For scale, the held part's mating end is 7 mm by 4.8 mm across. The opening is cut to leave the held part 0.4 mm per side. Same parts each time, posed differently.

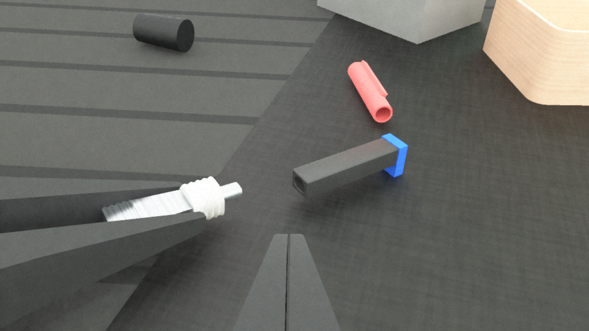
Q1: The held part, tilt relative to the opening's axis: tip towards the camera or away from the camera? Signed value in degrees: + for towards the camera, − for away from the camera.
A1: -2
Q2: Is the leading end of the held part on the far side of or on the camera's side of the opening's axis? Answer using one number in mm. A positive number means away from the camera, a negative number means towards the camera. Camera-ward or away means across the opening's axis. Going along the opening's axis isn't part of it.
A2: 6.4
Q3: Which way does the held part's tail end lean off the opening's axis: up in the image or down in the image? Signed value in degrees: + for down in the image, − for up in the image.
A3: -2
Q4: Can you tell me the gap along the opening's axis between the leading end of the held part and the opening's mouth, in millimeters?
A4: 23.9

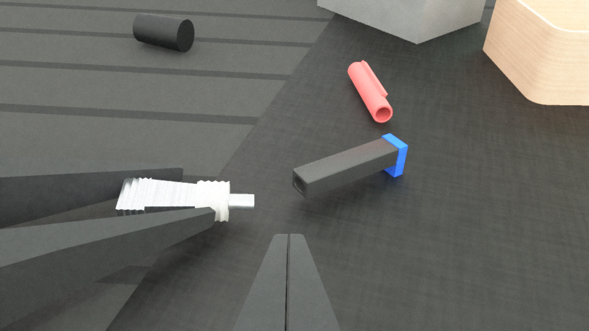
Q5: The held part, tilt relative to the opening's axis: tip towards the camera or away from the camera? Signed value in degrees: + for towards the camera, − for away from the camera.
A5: 21
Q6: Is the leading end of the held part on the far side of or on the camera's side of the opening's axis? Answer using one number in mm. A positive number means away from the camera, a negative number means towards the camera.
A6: 1.6
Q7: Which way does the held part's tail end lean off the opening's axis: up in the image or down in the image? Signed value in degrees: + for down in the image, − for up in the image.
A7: -22
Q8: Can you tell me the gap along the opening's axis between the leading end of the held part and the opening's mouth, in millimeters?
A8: 21.4

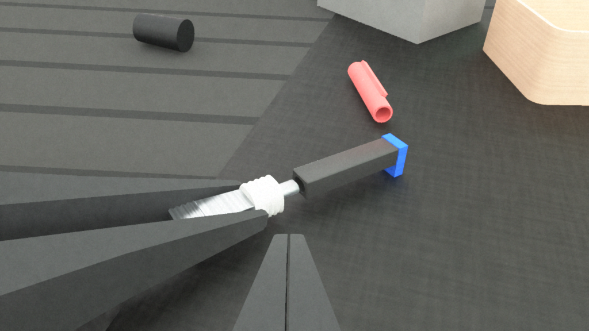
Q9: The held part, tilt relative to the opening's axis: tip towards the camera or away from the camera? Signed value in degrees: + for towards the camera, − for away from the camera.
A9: 0
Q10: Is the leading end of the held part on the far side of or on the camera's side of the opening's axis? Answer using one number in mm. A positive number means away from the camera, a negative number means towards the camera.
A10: 0.0
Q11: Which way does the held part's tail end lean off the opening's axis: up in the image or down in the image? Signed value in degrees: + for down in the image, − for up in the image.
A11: 0
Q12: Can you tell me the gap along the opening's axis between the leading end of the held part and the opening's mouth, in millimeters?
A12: 2.1

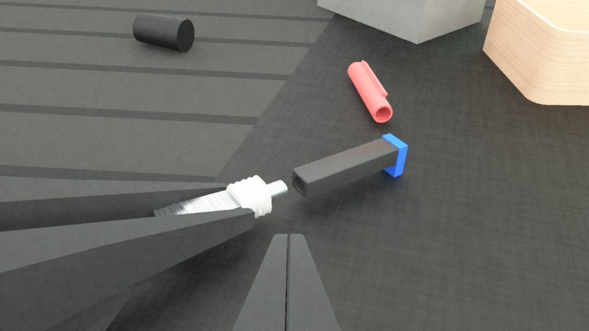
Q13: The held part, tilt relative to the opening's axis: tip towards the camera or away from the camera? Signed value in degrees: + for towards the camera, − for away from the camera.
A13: 0
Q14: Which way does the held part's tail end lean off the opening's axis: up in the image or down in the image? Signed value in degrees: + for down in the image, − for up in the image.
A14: 0
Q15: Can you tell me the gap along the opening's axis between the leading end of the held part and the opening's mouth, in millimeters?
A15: 7.4

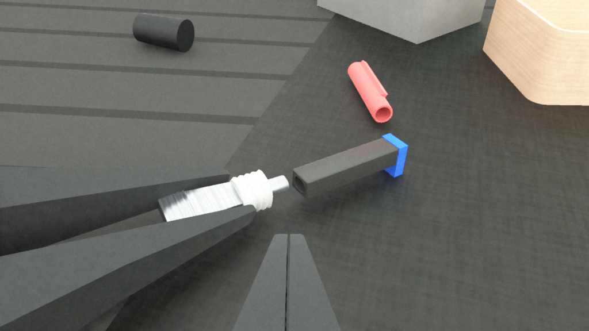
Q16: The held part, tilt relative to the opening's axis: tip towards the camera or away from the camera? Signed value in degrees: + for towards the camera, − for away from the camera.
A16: 2
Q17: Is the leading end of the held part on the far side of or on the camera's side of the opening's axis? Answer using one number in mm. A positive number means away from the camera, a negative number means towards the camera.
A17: 3.0
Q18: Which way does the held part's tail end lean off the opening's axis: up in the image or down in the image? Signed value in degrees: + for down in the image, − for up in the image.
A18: -2
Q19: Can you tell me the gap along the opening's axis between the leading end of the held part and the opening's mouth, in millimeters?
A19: 4.3

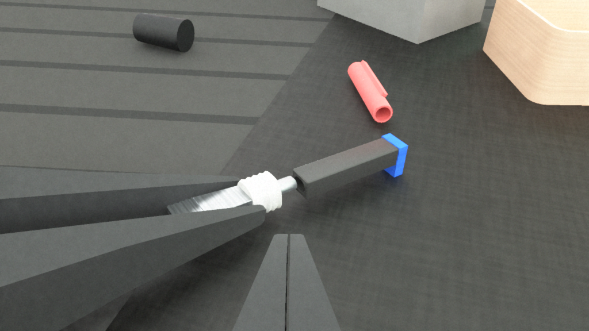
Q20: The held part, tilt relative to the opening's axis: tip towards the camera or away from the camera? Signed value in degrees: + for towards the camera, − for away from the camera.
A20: 0
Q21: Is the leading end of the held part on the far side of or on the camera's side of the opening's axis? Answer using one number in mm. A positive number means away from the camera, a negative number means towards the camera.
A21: 1.6
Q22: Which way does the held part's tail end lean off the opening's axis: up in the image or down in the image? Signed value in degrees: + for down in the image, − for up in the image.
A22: 0
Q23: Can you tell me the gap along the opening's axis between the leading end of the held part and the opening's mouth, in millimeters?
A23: 1.7

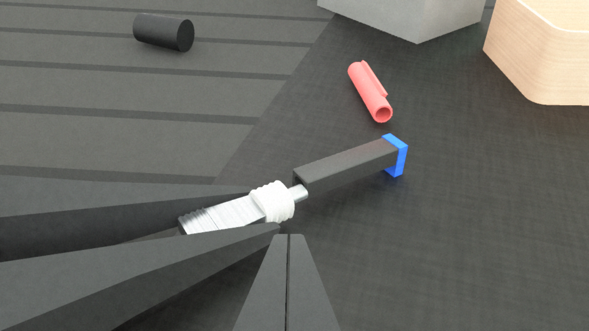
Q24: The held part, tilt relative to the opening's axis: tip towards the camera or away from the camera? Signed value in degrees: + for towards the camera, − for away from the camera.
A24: -2
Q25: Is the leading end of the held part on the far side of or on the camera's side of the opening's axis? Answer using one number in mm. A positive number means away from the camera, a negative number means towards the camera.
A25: -3.1
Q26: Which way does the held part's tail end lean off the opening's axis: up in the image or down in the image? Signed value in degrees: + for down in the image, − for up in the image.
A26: 2
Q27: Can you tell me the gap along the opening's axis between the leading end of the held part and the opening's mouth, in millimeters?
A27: 0.9

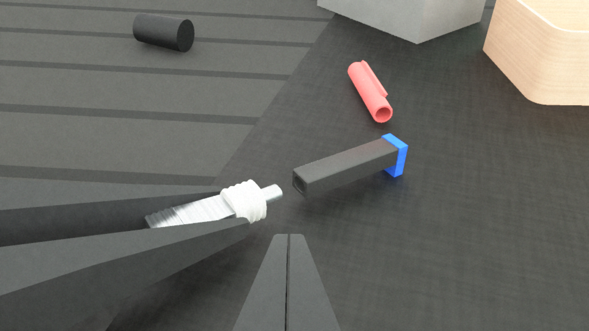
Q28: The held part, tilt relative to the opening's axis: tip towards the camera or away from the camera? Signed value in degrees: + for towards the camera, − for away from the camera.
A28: -1
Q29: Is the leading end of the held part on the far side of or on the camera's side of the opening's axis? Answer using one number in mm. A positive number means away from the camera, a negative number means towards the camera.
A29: -3.2
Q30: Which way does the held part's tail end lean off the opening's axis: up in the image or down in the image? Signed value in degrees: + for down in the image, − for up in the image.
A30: 0
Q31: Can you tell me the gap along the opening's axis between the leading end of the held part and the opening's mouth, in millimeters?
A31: 11.6
